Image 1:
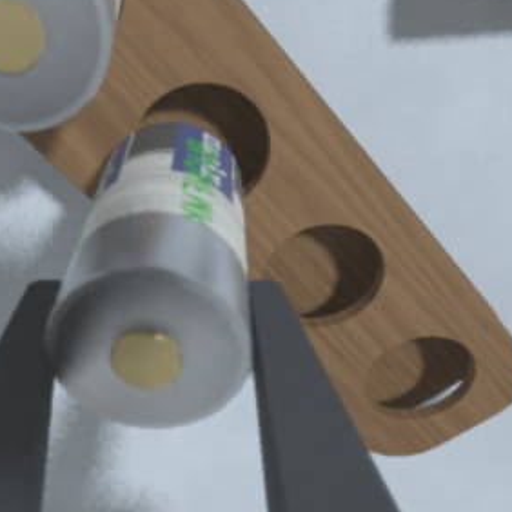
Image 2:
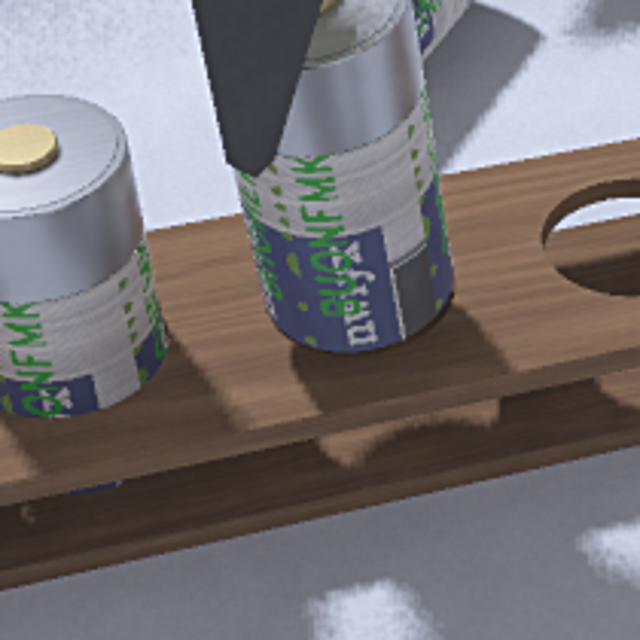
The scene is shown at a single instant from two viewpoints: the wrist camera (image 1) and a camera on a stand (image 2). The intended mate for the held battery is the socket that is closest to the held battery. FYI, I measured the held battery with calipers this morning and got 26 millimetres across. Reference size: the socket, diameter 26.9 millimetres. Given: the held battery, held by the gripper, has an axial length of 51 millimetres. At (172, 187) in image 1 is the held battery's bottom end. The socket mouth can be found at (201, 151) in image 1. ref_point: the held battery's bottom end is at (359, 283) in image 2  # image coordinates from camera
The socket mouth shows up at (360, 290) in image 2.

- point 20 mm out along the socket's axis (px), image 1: (208, 196)
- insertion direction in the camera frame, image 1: [0.00, -0.54, 0.84]
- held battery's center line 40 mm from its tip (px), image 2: (315, 61)
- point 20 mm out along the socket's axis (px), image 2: (347, 181)
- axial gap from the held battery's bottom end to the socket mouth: 0.8 cm
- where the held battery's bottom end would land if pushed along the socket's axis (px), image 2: (364, 324)
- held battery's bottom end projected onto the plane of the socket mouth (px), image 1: (171, 171)
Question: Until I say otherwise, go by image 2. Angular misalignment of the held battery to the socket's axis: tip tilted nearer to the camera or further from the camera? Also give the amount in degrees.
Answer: further, 4°
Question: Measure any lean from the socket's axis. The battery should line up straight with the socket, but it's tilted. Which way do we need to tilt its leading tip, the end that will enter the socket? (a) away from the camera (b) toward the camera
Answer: b
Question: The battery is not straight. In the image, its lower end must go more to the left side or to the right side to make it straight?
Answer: left
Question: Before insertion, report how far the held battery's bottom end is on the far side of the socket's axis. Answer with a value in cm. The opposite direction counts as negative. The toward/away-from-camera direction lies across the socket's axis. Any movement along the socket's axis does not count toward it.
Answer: -0.7
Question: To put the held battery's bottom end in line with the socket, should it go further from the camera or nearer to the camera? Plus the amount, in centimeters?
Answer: further, 0.7 cm
